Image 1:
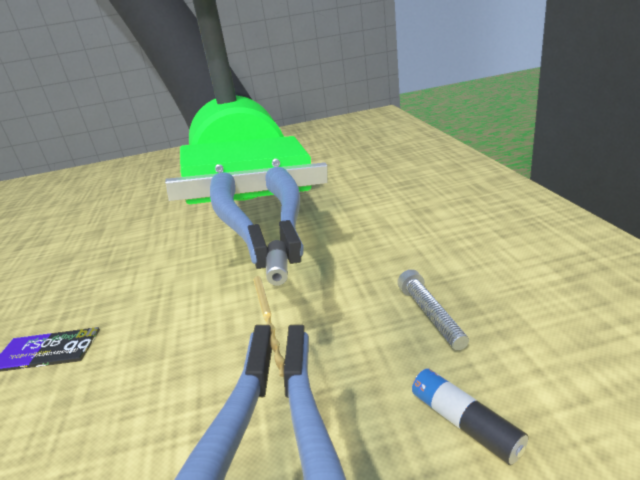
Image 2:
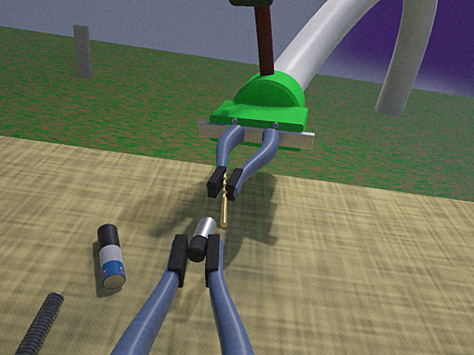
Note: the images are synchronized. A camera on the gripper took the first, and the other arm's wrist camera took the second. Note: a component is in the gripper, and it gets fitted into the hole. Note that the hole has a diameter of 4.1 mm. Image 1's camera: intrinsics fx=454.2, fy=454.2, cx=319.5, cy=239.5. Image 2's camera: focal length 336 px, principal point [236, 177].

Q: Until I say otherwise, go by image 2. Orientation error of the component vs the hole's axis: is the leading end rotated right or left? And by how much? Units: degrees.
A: right, 10 deg
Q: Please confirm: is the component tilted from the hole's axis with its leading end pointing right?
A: yes
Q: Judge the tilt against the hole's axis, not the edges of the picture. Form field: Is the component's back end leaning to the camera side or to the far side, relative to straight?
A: The back end leans 4° to the far side.
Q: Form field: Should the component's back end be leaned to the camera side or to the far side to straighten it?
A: The back end should be leaned 4° to the camera side.
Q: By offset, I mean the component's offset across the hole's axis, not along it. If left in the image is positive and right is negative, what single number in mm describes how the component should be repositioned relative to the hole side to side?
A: +7.7 mm
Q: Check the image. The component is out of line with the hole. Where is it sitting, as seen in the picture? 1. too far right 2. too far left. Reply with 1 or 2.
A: 1
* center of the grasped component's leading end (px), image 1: [257, 279]
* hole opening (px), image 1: [276, 277]
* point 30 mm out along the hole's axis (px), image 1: [276, 324]
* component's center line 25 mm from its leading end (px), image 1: [267, 316]
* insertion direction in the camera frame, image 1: [-0.08, -0.49, 0.87]
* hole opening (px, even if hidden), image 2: [208, 223]
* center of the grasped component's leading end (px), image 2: [223, 225]
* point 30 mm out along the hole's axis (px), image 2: [221, 192]
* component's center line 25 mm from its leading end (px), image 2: [224, 198]
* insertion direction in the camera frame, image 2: [-0.18, 0.49, -0.85]
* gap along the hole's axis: 0.4 mm
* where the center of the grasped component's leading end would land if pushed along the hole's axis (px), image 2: [223, 225]
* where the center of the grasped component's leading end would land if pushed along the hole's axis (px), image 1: [257, 278]
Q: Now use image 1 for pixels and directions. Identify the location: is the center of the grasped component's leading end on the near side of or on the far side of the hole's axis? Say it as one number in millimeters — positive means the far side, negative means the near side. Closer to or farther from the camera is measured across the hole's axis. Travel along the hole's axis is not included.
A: 0.9
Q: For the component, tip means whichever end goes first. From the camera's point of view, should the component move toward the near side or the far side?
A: Toward the near side.
